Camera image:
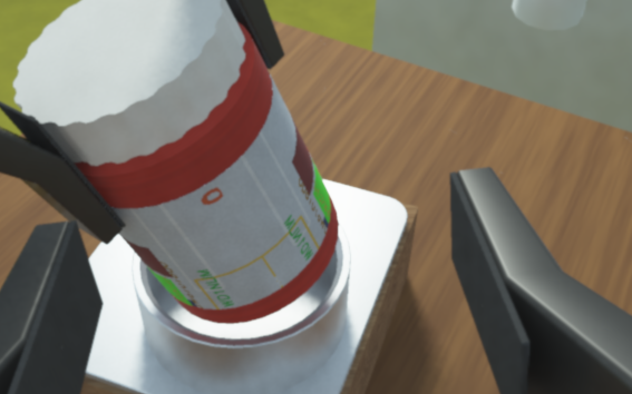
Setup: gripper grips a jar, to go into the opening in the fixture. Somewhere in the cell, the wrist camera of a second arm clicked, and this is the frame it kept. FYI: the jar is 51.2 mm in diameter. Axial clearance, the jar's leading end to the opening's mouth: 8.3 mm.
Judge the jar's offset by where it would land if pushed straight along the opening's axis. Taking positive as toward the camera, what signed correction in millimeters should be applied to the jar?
-5 mm
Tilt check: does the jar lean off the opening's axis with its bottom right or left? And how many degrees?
Right, 20°
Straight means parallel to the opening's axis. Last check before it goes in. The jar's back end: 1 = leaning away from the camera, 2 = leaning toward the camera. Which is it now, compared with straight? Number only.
2
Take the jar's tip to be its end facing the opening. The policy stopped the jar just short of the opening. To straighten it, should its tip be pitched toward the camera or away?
Its tip should be pitched toward the camera.
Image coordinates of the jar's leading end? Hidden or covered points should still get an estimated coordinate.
(254, 247)
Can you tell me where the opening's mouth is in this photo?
(242, 254)
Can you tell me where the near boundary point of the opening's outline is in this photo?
(246, 333)
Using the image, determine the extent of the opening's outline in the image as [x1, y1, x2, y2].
[146, 187, 337, 334]
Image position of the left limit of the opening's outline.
(145, 261)
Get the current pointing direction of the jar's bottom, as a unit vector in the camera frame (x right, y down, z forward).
[0.32, 0.62, 0.71]
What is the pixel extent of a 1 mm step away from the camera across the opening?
2.6
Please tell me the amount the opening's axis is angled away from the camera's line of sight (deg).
41°
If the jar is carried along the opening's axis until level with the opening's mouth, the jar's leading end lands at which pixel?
(255, 266)
